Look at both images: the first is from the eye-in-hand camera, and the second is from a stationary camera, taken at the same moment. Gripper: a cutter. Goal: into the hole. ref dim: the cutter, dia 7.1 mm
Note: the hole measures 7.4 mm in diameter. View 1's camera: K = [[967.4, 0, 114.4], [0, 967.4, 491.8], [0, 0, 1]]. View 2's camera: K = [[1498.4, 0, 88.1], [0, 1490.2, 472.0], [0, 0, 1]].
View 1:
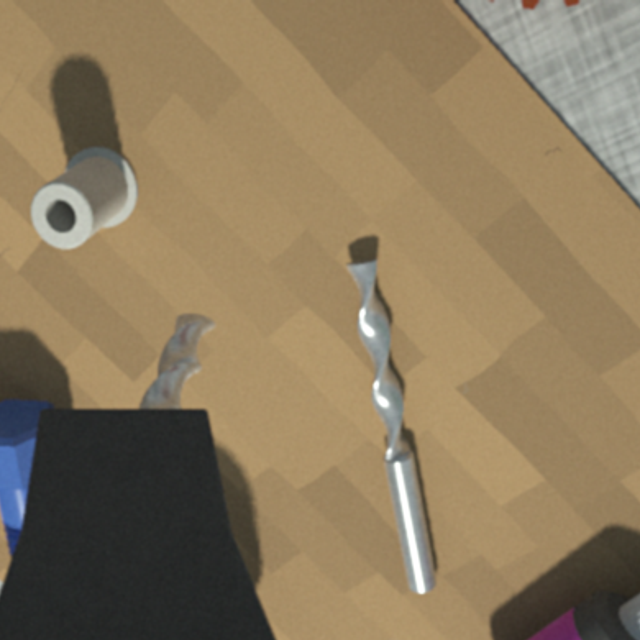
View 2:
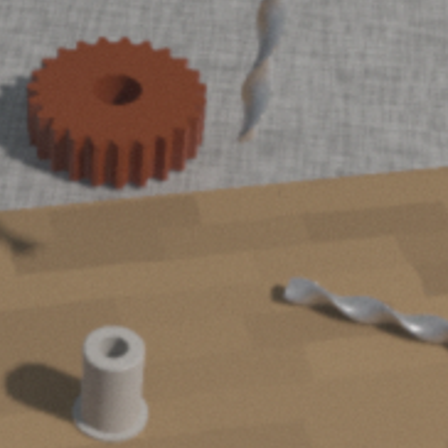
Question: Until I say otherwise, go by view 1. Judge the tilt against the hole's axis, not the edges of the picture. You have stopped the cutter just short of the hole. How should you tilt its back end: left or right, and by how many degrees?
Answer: Left, 9°
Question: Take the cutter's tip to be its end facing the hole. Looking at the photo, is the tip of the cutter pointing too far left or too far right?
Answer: It's pointing too far left.
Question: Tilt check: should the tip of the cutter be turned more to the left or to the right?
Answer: right
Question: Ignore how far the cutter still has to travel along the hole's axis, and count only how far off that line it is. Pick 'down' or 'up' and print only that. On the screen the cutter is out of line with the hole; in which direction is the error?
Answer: down
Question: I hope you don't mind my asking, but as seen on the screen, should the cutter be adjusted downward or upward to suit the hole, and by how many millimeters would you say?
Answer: Upward, 3 mm
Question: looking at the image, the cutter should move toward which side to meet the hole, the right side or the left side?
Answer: the left side
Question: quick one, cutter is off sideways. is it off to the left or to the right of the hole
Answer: to the right
